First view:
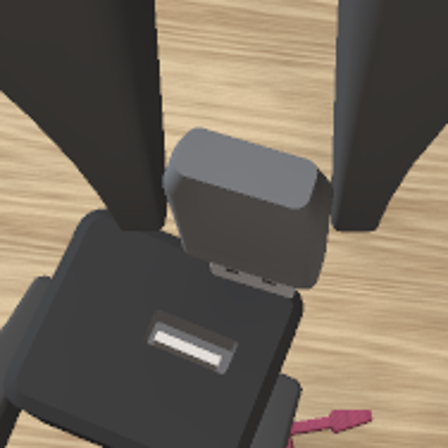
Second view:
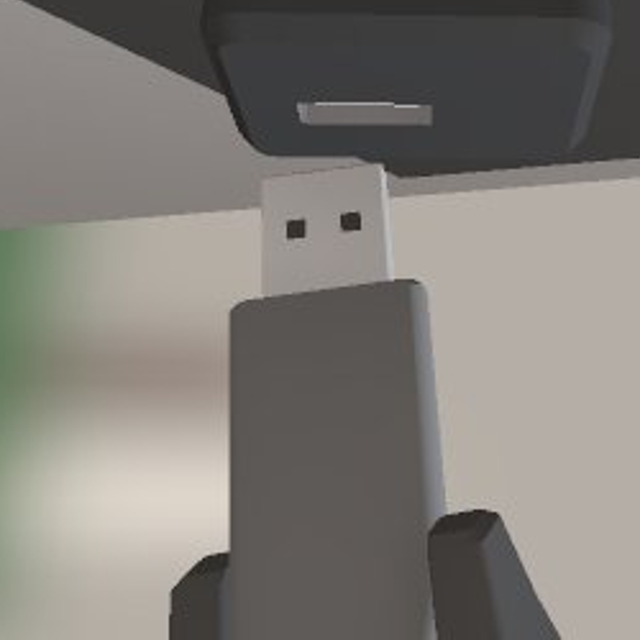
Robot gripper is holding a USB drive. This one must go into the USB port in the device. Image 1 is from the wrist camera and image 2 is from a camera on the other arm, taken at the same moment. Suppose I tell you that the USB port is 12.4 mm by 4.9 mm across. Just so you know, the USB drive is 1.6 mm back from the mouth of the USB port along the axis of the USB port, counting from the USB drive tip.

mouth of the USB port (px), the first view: [190, 341]
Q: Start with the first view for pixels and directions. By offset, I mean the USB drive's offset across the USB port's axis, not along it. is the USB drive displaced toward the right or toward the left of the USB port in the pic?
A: toward the right
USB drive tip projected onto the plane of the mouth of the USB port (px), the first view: [255, 274]
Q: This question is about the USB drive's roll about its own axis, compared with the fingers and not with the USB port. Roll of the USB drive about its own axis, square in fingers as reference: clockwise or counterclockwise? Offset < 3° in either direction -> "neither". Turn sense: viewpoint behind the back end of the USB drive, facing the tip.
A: clockwise
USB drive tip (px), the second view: [324, 175]
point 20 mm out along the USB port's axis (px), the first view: [194, 319]
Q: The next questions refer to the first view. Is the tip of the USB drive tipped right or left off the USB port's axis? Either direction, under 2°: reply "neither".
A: right
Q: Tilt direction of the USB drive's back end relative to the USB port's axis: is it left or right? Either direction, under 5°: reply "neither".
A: left
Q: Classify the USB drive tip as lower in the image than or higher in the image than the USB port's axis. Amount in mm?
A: higher, 10 mm
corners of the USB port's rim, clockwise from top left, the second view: [296, 103], [432, 104], [433, 124], [301, 123]
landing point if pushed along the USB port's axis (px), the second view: [325, 160]
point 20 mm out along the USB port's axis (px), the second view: [352, 338]
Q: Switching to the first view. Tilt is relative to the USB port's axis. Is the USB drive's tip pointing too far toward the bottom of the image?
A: Yes
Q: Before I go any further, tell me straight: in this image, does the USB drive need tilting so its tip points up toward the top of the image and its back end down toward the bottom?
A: Yes
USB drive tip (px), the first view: [256, 271]
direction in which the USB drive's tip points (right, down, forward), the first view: [-0.04, 0.35, 0.93]
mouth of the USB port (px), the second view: [366, 114]
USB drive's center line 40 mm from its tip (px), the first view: [247, 178]
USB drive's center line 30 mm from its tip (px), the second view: [339, 506]
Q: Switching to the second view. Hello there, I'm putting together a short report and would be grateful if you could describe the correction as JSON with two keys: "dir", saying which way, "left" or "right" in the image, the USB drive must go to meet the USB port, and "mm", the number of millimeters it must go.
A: {"dir": "right", "mm": 4}
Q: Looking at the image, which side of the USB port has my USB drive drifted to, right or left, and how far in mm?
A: Left, 4 mm
